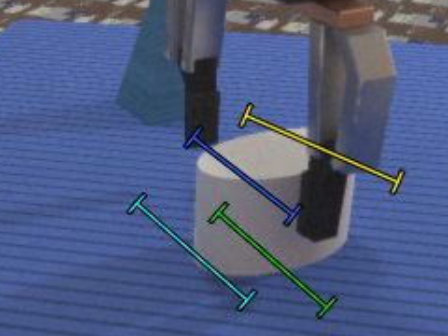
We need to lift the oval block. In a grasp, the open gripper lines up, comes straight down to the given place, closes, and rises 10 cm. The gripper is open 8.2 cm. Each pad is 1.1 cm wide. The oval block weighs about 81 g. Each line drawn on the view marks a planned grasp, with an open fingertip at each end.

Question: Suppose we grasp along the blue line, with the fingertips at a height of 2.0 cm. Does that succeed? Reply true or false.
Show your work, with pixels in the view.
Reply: Open fingertips: (193, 137) and (293, 214)
Way in: a finger hits the oval block at (293, 174).
Answer: false
